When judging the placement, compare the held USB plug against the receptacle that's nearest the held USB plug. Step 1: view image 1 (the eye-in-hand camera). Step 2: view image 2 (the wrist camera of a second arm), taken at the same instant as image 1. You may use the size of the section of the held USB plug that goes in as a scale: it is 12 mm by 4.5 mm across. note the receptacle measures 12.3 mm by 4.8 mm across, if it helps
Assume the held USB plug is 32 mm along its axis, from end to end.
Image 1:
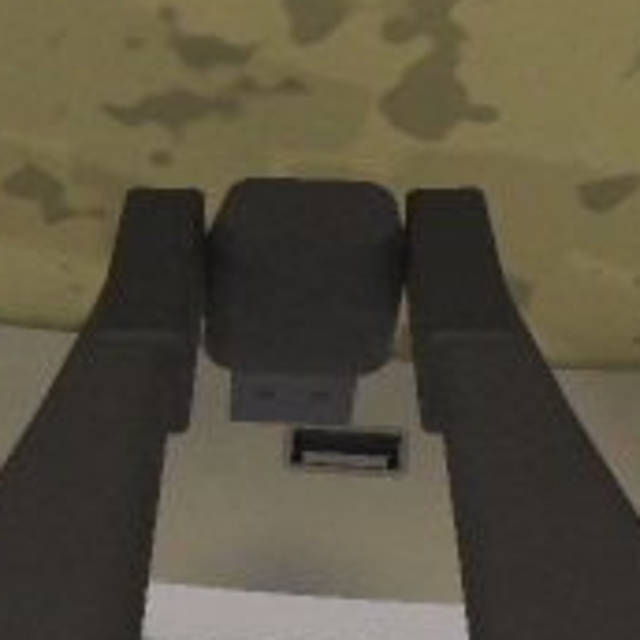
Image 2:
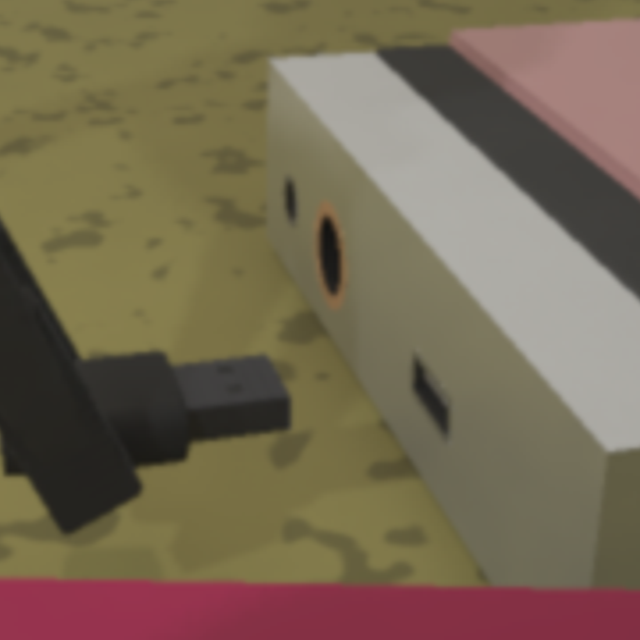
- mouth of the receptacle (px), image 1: (346, 449)
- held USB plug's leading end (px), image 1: (289, 406)
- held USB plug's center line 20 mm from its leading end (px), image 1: (302, 292)
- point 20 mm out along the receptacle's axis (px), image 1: (356, 358)
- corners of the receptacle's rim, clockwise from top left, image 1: (293, 427), (401, 434), (399, 471), (290, 463)
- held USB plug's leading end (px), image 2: (279, 390)
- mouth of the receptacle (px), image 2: (430, 396)
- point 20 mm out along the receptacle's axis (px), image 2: (274, 415)
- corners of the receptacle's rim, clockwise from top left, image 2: (415, 356), (449, 403), (447, 437), (413, 389)
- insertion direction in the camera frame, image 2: [0.96, -0.11, 0.26]
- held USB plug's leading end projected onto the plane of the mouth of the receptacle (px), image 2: (452, 369)
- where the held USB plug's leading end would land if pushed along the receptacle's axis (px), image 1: (285, 499)
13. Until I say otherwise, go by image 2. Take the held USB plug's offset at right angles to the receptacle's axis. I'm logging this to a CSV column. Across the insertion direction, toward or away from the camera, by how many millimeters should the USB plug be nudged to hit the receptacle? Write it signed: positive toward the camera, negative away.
-9.1
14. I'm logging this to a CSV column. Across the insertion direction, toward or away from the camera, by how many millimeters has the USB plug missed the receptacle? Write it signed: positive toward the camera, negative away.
9.1
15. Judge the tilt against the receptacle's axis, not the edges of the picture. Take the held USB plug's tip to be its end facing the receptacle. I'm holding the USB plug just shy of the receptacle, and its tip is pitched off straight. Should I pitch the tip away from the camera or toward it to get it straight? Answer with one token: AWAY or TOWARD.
AWAY
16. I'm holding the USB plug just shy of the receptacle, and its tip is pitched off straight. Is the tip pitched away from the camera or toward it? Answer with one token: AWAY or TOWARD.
TOWARD
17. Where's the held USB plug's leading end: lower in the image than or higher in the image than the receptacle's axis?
higher
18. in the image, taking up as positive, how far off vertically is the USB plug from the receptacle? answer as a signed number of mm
+2.8 mm
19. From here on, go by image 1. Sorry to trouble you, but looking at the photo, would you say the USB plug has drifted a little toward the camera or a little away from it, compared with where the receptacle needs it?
toward
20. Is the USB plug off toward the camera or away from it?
toward
